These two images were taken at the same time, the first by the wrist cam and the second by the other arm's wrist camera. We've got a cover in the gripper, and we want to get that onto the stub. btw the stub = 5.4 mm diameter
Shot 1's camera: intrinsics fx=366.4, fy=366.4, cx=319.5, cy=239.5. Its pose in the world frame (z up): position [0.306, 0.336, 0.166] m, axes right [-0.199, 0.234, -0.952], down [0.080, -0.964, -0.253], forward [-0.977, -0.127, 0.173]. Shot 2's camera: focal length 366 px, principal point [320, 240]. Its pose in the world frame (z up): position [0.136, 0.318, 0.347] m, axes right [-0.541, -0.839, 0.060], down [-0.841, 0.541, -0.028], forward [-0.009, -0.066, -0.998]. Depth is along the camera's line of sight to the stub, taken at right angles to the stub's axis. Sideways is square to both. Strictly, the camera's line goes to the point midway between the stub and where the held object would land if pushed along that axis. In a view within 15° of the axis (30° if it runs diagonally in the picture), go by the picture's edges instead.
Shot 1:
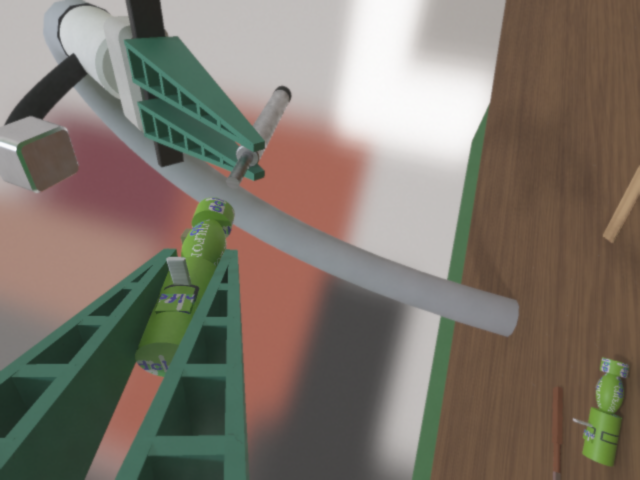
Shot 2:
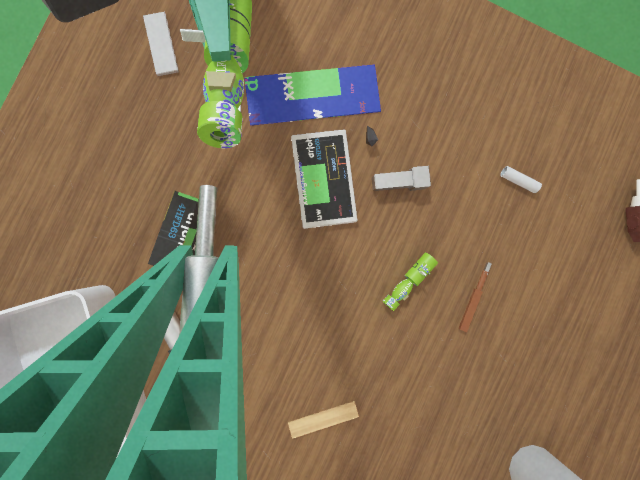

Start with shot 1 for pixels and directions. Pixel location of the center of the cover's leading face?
[216, 212]
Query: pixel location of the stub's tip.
[232, 182]
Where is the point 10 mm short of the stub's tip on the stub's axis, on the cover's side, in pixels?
[225, 196]
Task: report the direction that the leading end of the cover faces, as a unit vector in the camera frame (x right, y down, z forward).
[-0.03, -0.64, 0.77]
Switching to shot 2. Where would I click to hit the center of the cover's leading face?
[219, 136]
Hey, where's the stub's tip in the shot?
[208, 188]
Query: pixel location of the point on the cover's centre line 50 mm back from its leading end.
[229, 23]
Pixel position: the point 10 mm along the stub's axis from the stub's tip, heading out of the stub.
[210, 158]
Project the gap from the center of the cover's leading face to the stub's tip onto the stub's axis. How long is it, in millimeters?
17.1 mm
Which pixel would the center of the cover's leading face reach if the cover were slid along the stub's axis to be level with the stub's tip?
[216, 186]
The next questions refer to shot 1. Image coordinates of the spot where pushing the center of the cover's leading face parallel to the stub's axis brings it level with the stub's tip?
[230, 188]
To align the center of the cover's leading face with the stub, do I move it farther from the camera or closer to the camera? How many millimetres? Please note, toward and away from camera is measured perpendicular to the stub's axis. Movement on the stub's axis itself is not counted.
closer, 2.9 mm
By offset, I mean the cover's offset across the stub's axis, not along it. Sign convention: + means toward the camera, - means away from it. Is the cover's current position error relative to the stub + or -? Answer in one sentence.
The error is -.
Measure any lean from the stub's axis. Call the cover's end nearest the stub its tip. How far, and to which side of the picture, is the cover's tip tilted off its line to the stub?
7° to the left
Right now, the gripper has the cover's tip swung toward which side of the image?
Left
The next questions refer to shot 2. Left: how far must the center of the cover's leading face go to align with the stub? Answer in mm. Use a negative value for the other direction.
2.2
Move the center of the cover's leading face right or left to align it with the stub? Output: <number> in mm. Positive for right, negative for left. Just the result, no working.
-2.2
